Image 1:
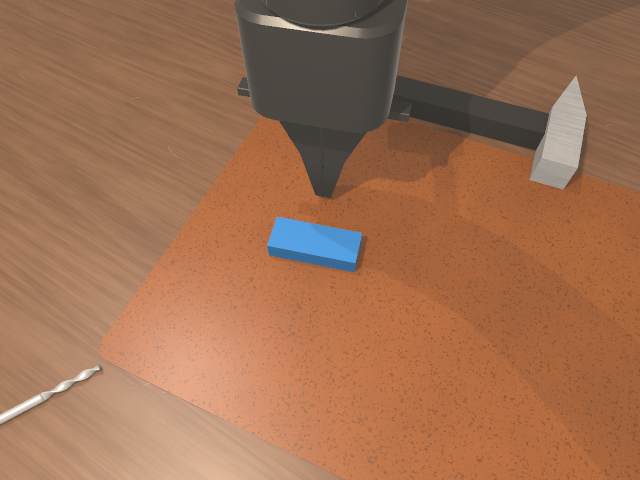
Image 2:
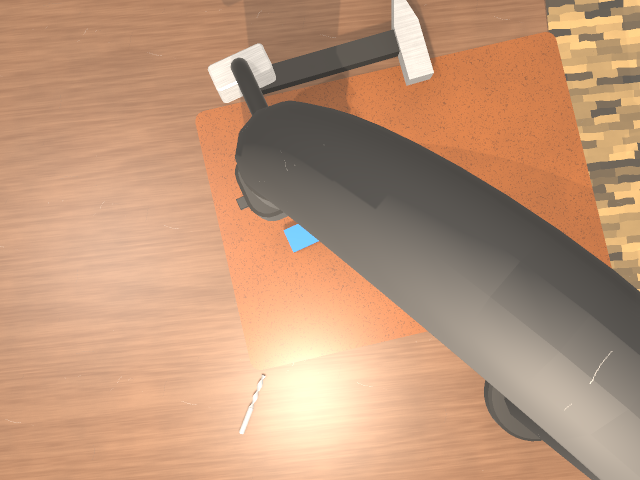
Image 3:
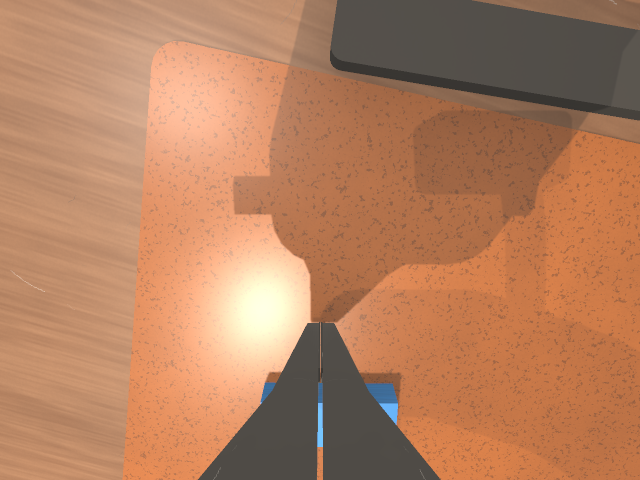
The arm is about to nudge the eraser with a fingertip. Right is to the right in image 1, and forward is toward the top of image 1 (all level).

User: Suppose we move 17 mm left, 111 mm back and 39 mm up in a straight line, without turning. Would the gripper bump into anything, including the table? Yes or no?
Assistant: No
